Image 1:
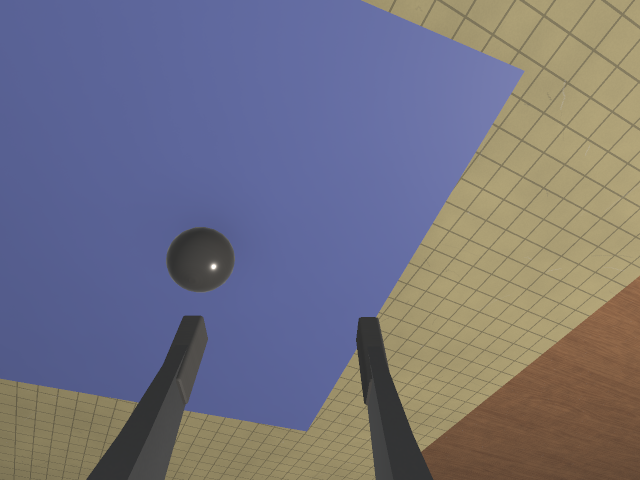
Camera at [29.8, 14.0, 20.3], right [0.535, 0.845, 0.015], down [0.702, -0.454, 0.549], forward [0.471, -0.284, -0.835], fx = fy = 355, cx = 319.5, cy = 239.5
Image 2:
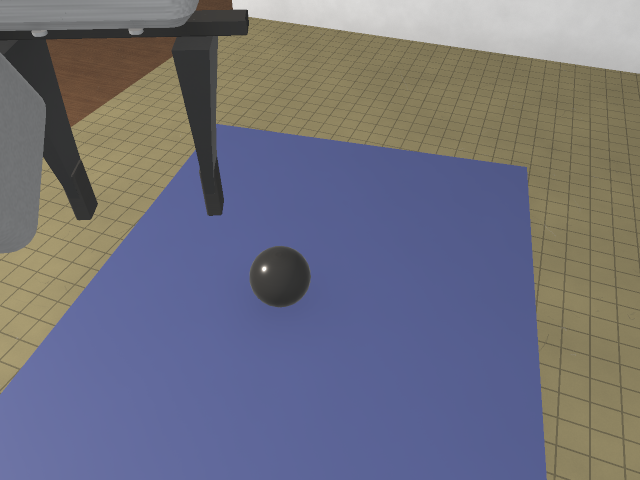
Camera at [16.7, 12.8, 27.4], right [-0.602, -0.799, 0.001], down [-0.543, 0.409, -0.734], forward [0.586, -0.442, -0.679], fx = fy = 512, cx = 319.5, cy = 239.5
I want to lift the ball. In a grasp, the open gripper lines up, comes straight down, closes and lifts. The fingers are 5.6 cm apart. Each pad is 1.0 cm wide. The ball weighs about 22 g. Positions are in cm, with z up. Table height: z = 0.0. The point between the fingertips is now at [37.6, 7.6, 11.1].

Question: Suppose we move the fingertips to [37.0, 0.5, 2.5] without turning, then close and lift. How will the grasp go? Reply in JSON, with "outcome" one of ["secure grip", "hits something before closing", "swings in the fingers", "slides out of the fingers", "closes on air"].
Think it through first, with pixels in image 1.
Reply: Open fingertips: [149, 261] and [239, 262]
Their height above the table: 2.5 cm
Way in: clear.
The fingers overlap it by 1.7 cm from their tips.
Width at the pads: 3.9 cm
Once gripped, the pads press on it about 10° from head-on.
Weight: about 22 g
Center of mass: [201, 259], 0.1 cm horizontally from the middle of where it's gripped
The pads can hold that.
Answer: {"outcome": "secure grip"}

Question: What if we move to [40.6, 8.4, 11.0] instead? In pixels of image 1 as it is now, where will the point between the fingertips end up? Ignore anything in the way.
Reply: [341, 361]

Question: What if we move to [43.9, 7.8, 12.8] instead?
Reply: [372, 447]

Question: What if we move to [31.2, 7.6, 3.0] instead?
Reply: [217, 122]

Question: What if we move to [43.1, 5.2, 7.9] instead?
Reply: [309, 359]
